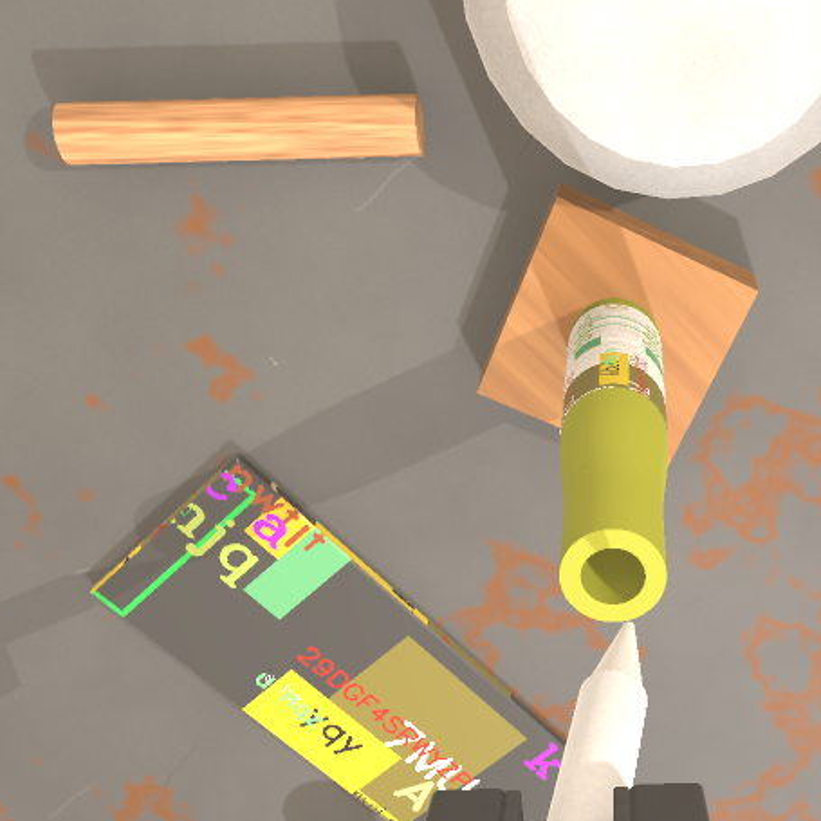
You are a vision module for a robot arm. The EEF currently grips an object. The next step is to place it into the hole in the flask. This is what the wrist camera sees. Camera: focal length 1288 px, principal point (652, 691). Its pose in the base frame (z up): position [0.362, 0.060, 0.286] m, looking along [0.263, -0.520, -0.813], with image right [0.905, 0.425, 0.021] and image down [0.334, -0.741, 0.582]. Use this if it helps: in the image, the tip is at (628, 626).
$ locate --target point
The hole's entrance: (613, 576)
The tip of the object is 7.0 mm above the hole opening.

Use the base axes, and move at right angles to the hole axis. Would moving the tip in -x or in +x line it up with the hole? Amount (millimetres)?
-x, 4 mm
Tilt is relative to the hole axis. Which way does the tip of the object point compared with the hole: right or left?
Right
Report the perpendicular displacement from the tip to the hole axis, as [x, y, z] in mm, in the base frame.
[-4.1, 3.2, 0.0]
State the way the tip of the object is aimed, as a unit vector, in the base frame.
[0.11, 0.06, -0.99]
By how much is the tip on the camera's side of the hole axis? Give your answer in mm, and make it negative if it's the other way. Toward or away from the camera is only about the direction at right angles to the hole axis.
-5
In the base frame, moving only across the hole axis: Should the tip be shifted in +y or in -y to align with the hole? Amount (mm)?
+y, 3 mm
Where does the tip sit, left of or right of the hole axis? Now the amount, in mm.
right, 2 mm
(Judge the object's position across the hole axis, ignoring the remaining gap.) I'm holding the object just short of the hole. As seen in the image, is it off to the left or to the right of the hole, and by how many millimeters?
To the right, 2 mm
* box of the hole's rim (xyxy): [580, 548, 645, 604]
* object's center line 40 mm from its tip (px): (592, 795)
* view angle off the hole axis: 30 degrees
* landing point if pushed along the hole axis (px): (628, 602)
